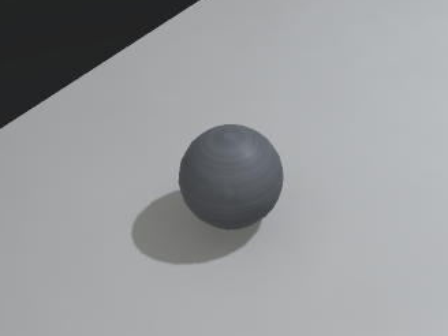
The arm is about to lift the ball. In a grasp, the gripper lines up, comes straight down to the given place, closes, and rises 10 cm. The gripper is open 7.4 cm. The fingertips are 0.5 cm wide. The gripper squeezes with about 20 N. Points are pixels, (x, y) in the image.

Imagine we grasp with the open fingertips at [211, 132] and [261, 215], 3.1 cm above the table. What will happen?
It's held firmly, and lifts cleanly.
